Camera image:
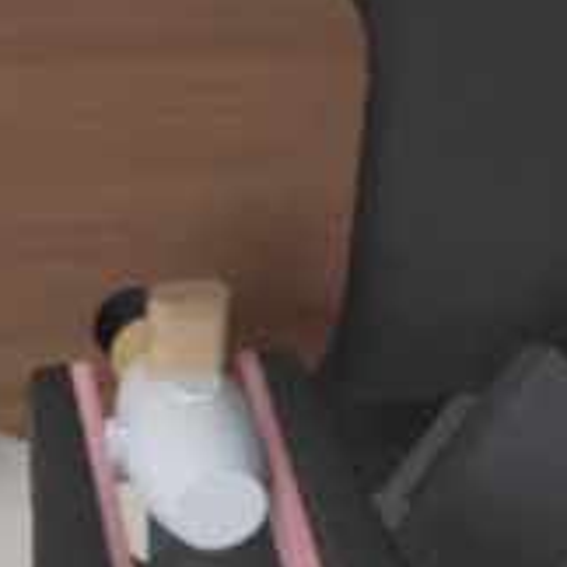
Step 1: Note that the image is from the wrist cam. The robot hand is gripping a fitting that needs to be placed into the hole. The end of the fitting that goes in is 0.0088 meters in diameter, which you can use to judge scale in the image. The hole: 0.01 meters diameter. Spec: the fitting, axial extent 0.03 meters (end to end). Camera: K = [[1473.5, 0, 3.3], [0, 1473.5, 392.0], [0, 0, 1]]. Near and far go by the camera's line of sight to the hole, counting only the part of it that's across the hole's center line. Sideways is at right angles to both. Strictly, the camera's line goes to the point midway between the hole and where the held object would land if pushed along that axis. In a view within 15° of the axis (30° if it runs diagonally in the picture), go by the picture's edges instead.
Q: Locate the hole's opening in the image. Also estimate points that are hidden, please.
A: [134, 325]
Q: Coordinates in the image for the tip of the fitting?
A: [150, 350]
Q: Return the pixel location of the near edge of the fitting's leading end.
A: [137, 320]
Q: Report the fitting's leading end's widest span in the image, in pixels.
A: 77 px
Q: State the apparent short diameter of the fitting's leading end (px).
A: 64 px
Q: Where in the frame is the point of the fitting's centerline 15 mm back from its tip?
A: [182, 424]
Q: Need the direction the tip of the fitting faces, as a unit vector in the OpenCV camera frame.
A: [-0.13, -0.51, 0.85]
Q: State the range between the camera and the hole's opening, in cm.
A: 17.5 cm
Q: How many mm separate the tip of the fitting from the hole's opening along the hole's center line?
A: 14.1 mm
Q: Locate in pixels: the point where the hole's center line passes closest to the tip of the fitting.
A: [157, 381]
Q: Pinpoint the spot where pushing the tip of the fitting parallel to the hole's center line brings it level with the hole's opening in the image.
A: [127, 295]
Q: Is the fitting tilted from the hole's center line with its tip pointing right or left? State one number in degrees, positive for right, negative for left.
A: 0
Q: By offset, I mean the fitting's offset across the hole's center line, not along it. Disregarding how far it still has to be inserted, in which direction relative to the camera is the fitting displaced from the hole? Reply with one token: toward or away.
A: toward
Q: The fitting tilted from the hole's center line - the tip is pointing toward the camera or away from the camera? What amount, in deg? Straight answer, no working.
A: Toward, 3 degrees
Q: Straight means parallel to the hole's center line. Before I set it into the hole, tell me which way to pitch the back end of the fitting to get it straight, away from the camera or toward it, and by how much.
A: Toward the camera by 3°
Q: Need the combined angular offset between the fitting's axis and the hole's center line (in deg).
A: 3 degrees
